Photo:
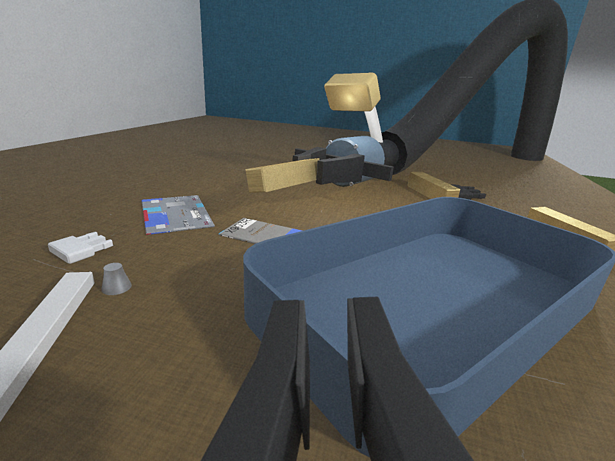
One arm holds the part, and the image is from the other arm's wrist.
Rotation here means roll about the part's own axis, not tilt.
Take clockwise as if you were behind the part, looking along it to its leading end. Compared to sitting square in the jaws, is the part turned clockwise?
Yes
